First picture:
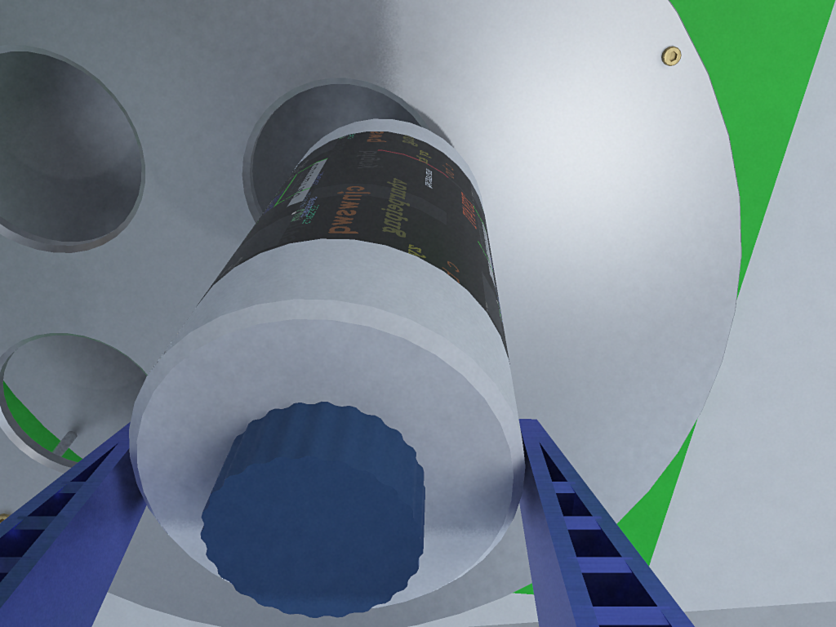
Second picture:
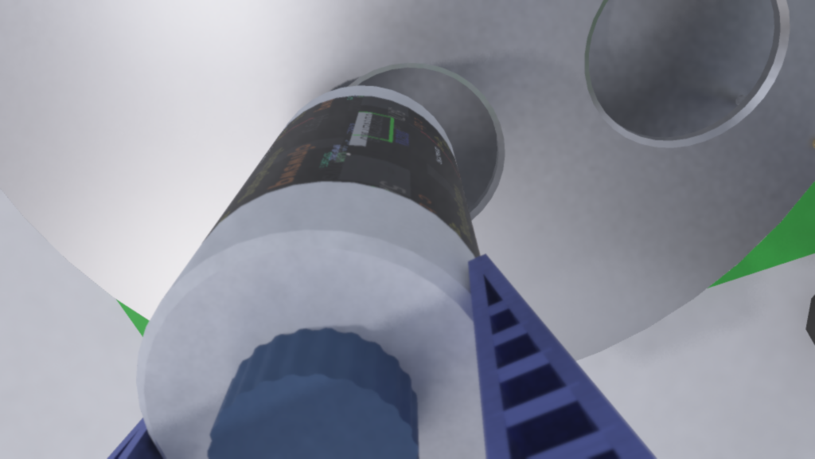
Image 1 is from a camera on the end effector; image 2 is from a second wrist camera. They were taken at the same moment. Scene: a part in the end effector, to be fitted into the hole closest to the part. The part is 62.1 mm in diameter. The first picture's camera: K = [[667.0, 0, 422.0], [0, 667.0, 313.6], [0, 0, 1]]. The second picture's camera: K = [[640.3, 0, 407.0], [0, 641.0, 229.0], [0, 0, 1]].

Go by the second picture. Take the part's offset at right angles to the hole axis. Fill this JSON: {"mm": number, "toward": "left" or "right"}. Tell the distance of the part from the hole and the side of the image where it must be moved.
{"mm": 15.5, "toward": "right"}
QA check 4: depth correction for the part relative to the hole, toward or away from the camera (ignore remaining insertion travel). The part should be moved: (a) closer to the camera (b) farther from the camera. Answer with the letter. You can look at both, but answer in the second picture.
a
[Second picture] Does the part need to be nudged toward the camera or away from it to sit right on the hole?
Toward it
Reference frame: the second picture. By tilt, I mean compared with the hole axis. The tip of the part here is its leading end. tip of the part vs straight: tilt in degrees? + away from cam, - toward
+3°
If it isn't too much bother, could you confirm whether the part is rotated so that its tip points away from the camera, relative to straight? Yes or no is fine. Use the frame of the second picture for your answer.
Yes
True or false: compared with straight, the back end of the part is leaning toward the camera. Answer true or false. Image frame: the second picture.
true
